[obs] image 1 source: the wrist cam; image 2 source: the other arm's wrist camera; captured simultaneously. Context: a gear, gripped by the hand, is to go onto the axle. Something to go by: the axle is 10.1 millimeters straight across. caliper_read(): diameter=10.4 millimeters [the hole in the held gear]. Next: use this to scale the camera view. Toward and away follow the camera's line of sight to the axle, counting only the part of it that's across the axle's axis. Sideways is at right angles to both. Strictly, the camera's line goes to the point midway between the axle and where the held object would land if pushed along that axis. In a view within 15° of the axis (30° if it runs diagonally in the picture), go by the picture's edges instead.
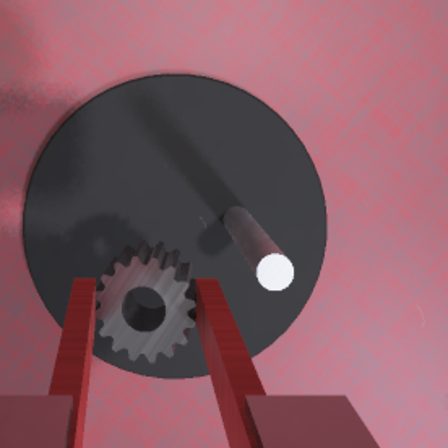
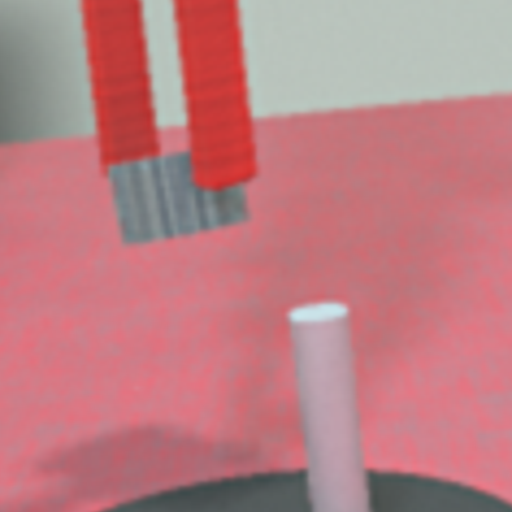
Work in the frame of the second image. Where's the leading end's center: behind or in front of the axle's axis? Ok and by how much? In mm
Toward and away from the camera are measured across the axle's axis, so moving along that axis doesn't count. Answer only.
behind, 27.1 mm
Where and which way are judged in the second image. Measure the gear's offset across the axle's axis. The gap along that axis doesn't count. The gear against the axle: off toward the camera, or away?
away
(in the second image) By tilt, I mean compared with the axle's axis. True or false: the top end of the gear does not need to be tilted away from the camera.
True
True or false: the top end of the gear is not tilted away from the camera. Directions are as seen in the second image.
False
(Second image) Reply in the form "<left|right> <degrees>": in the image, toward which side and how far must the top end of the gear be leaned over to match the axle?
right 4
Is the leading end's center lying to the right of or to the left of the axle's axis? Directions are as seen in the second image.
left
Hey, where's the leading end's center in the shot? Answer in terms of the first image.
(151, 287)
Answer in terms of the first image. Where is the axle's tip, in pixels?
(275, 272)
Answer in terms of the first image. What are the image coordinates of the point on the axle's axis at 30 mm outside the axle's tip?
(309, 319)
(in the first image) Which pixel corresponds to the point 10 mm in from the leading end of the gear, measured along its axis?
(146, 301)
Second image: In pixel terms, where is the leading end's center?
(186, 232)
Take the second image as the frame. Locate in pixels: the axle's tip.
(318, 312)
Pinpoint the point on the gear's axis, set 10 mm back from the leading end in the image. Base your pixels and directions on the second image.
(176, 179)
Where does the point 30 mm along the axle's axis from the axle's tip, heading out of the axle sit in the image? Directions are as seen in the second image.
(299, 138)
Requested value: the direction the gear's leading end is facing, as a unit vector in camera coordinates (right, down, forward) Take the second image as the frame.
[0.18, 0.98, 0.12]
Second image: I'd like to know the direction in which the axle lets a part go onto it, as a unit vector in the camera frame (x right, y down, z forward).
[0.08, 0.96, 0.26]
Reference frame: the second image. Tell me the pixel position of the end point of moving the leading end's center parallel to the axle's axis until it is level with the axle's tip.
(193, 288)
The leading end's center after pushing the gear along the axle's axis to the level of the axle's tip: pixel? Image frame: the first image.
(149, 272)
